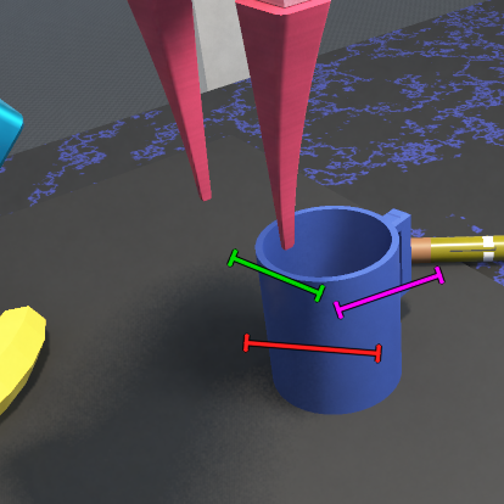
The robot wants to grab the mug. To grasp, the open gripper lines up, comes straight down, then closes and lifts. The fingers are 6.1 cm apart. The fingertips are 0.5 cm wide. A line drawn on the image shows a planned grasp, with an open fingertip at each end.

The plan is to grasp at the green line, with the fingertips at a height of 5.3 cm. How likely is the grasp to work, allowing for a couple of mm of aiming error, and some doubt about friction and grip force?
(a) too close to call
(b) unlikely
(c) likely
c
